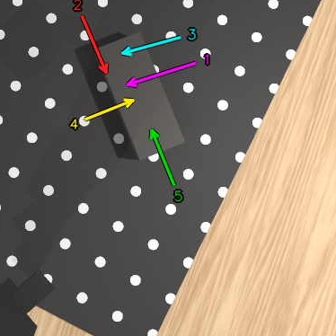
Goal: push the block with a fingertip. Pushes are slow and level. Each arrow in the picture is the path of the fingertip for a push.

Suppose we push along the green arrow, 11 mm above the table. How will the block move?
It slides along with almost no turn.
